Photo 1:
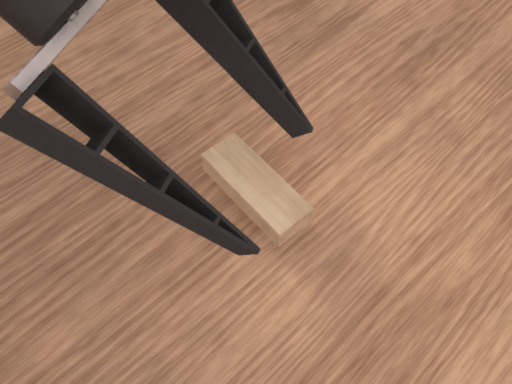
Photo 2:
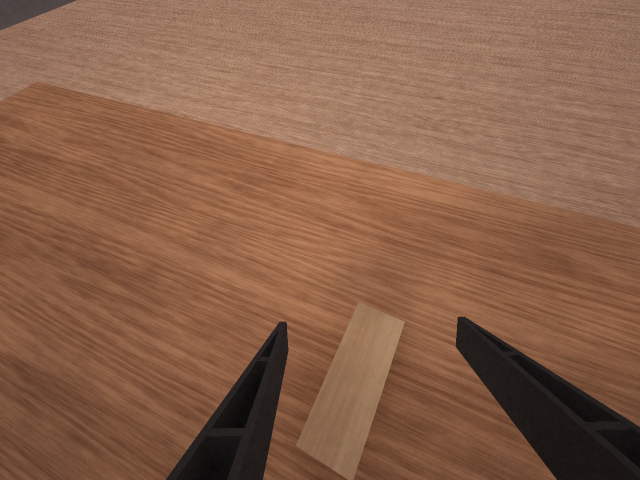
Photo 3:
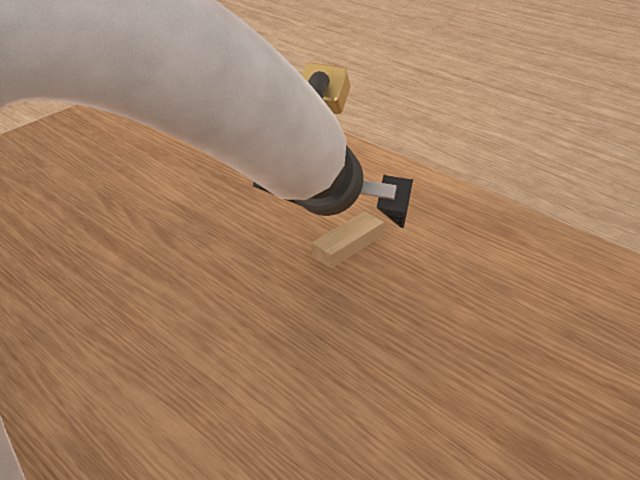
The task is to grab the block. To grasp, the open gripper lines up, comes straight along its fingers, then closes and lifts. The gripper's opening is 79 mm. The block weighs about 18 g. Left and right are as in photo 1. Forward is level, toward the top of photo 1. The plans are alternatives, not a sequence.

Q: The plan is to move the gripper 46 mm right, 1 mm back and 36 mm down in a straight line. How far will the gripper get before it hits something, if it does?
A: About 38 mm

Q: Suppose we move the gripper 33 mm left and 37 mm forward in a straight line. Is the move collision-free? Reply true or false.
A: true

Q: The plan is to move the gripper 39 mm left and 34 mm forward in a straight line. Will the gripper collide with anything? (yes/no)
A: no

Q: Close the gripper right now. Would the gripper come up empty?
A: Yes.

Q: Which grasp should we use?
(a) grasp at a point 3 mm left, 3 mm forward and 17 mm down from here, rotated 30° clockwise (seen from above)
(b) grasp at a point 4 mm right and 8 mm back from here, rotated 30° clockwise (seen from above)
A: (a)

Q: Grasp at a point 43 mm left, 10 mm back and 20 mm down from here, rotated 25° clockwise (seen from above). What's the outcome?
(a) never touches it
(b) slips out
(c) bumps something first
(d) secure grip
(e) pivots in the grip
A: c

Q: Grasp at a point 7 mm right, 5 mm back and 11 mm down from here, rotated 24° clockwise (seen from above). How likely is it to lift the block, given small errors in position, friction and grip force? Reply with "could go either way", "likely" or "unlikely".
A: could go either way

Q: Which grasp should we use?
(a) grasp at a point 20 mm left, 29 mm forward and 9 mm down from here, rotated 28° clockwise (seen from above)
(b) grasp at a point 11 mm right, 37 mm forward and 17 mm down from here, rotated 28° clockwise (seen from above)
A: (a)

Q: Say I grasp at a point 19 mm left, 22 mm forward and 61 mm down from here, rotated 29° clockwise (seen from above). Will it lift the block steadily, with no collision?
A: No.
